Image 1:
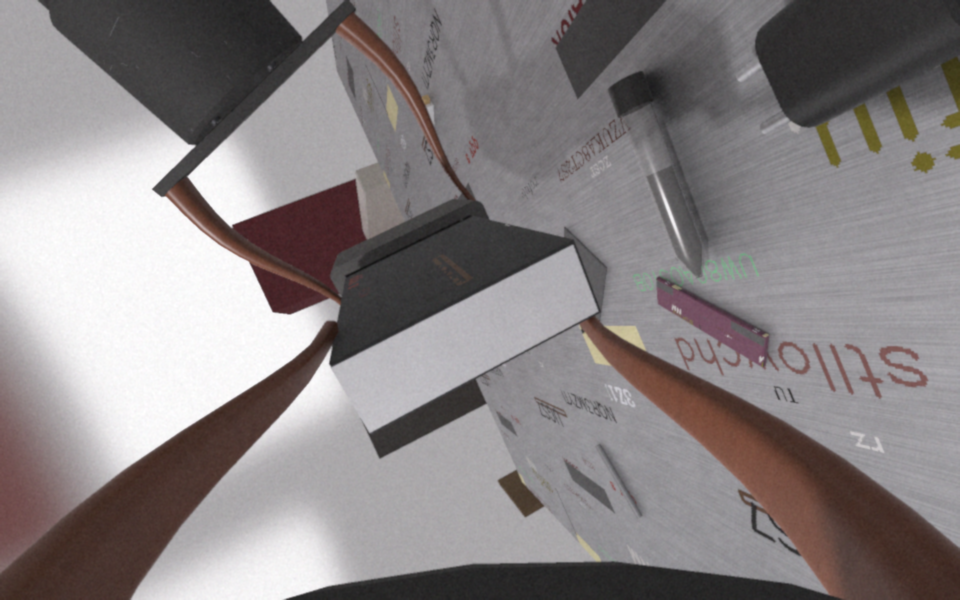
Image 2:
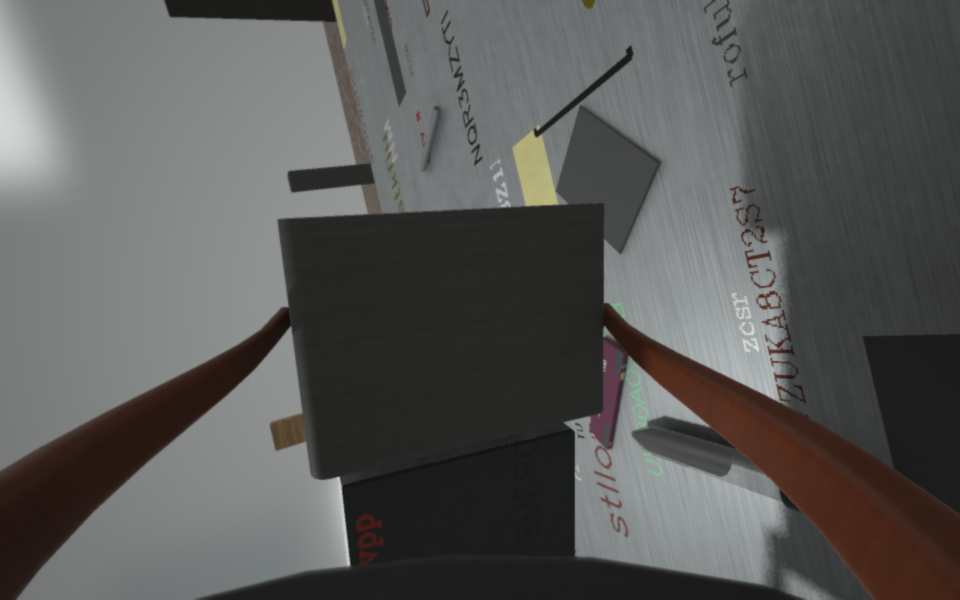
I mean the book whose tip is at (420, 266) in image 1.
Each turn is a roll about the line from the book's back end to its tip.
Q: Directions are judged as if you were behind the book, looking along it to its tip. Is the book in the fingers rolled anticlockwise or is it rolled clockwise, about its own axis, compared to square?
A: Anticlockwise
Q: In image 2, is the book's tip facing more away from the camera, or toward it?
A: Toward
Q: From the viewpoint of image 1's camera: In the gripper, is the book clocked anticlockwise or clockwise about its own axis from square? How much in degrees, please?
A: 22 degrees anticlockwise
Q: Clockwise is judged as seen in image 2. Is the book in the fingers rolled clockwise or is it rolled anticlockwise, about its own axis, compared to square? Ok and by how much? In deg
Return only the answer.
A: 22 degrees clockwise
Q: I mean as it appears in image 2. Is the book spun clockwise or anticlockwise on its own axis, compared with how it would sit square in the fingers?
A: Clockwise
